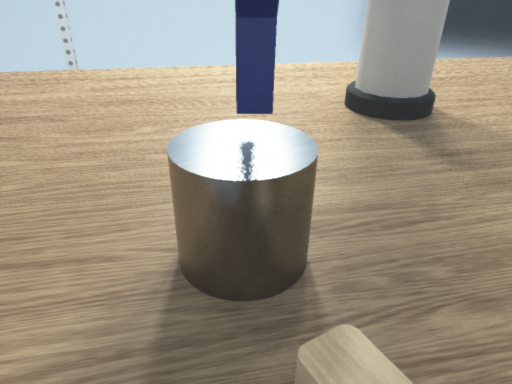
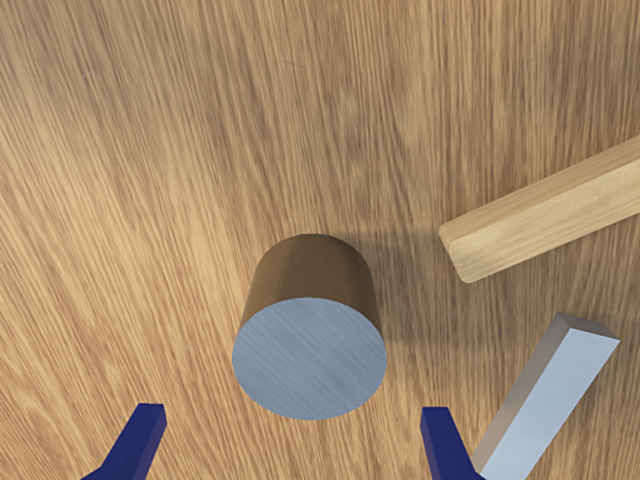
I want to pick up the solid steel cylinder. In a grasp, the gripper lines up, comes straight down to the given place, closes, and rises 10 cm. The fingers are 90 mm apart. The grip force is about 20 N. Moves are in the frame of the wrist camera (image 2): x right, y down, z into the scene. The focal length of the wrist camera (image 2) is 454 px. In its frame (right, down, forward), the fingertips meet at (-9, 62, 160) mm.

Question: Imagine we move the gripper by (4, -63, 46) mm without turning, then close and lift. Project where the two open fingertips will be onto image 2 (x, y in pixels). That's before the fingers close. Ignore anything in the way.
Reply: (208, 237) and (406, 239)

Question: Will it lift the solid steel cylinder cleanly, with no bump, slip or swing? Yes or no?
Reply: No

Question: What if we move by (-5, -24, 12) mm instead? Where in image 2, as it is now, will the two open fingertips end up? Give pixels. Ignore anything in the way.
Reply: (163, 339) and (400, 341)

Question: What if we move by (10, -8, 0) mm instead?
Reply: (193, 390) and (448, 393)

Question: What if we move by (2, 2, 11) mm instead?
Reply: (181, 407) and (419, 410)
